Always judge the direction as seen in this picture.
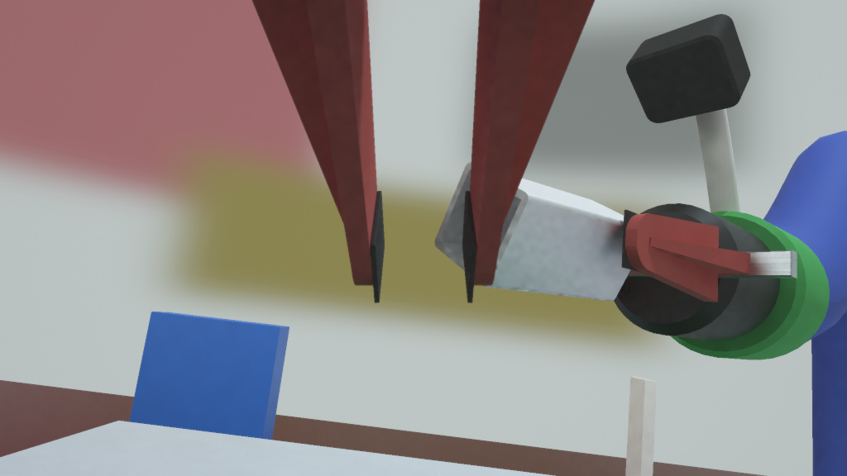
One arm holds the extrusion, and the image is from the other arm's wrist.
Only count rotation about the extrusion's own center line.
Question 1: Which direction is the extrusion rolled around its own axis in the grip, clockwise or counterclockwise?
Clockwise
